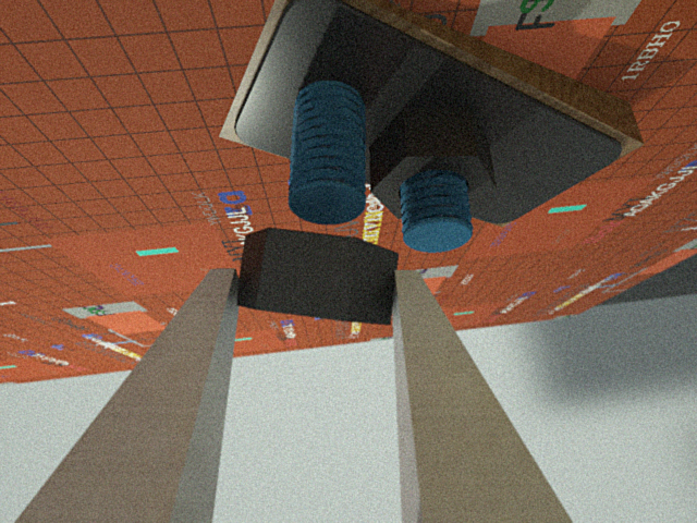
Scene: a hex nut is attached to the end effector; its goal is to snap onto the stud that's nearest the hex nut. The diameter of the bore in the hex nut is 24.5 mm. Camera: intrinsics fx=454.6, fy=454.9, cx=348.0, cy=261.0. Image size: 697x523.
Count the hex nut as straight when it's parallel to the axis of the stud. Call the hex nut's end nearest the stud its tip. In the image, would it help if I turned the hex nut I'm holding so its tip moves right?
No

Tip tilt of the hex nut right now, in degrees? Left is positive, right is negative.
-6°

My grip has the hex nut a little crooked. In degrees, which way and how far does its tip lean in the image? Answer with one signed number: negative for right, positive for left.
-6°

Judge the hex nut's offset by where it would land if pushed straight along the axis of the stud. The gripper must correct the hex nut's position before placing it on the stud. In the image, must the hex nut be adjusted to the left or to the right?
To the right

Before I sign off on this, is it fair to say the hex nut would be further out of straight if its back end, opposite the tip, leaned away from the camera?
Yes

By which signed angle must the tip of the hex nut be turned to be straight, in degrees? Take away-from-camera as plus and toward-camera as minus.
+20°
